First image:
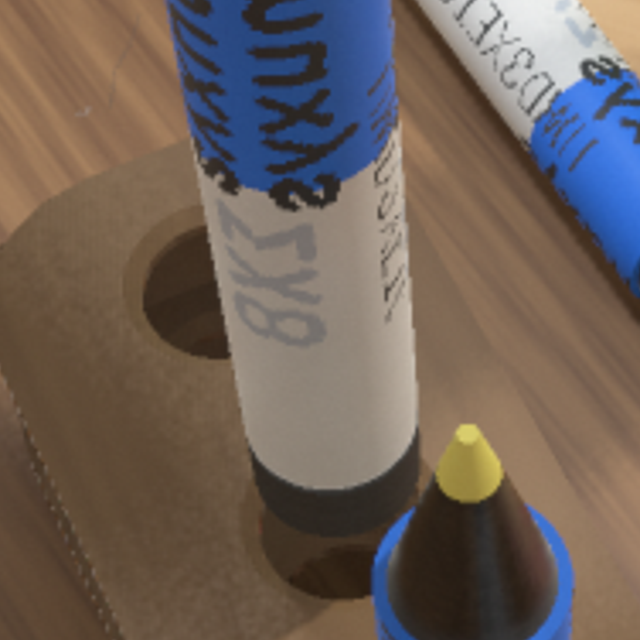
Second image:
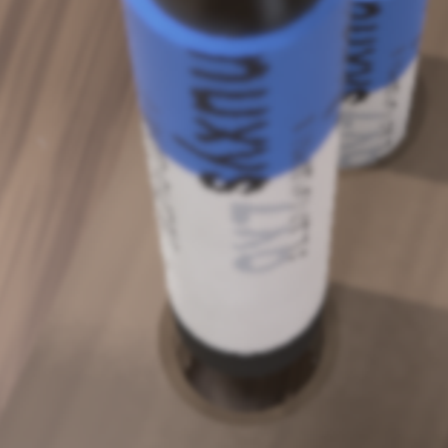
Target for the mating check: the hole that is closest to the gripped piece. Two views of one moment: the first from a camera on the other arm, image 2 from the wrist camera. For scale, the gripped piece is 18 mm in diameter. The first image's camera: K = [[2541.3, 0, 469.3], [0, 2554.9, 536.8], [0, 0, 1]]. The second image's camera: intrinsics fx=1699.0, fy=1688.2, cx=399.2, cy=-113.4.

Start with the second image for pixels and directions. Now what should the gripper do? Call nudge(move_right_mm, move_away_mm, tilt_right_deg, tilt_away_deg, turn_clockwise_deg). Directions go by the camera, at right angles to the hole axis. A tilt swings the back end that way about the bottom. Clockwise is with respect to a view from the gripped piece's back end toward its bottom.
nudge(0.0, -0.1, 0, 0, 0)
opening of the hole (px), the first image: [342, 517]
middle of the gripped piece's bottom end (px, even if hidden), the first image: [337, 467]
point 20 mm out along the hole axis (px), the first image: [331, 426]
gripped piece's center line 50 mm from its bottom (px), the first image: [303, 194]
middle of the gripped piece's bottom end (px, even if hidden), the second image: [248, 304]
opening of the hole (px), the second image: [249, 333]
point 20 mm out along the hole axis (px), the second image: [247, 283]
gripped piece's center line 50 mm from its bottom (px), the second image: [243, 143]
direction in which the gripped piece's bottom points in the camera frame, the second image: [-0.07, 0.52, 0.85]
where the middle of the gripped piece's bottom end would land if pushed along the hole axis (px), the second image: [249, 332]
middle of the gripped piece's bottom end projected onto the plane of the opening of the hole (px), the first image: [343, 518]
